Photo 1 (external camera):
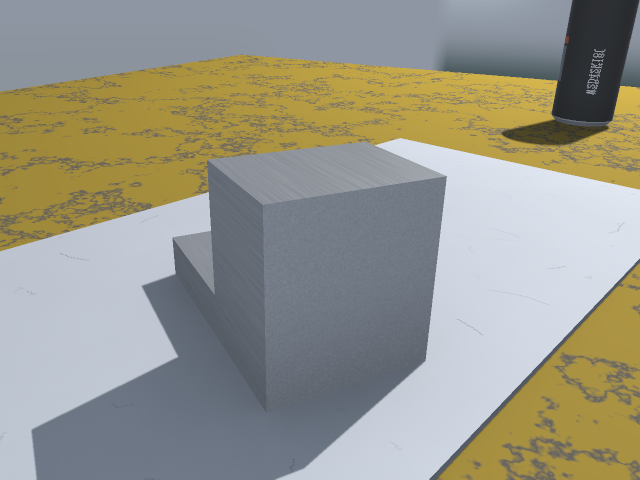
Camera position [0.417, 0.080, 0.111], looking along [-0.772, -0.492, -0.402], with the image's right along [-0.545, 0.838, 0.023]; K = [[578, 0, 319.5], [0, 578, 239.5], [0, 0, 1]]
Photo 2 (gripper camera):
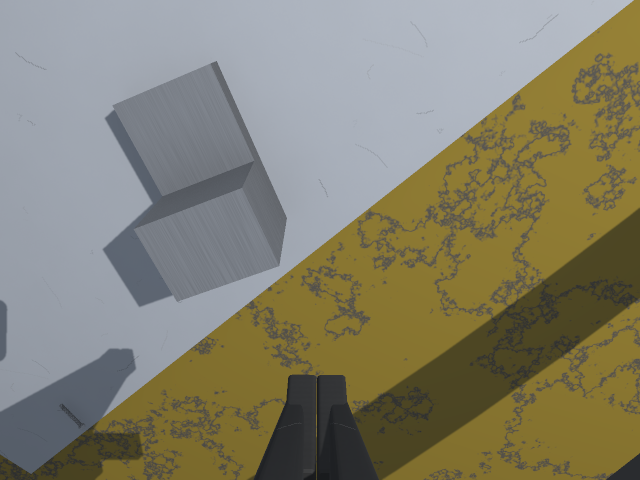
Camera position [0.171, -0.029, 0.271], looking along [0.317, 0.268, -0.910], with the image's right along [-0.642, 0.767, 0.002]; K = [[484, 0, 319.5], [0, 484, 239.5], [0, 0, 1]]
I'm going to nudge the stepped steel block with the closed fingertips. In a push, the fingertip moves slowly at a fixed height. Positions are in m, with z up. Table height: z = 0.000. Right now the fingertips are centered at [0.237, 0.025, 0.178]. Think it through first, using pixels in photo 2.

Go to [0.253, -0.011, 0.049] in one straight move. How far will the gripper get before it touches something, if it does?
Path of the gripper's tip: [316, 398] to [238, 189]
Height above the table: 0.178 m to 0.049 m
After 0.121 m, a finger hits the stepped steel block at [229, 214].
Answer: About 0.121 m
